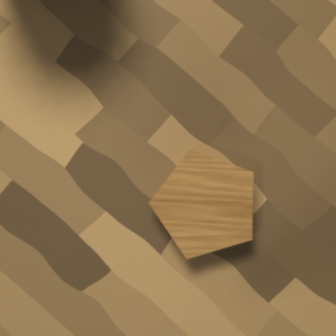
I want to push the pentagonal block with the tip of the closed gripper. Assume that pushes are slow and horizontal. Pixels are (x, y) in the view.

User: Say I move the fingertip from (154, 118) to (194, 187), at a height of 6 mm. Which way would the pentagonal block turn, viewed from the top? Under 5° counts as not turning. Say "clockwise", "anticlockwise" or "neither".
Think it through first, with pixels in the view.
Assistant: In the view, it goes mostly down.
The center of mass is at (205, 204).
The push's line passes through the center of mass.
Pushing down, through the center of mass, slides it with almost no turn.
Answer: neither
